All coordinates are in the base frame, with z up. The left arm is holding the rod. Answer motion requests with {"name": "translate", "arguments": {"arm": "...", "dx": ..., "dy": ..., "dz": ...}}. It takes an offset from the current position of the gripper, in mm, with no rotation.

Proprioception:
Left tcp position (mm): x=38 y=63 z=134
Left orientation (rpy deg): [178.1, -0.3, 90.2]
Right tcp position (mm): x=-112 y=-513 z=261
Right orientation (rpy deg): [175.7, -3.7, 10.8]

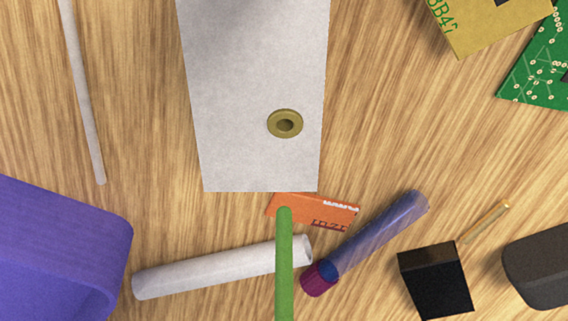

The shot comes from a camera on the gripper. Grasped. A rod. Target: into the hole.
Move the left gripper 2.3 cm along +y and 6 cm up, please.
{"name": "translate", "arguments": {"arm": "left", "dx": 0, "dy": 23, "dz": 60}}

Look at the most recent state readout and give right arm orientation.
[175.7, -3.7, 10.8]
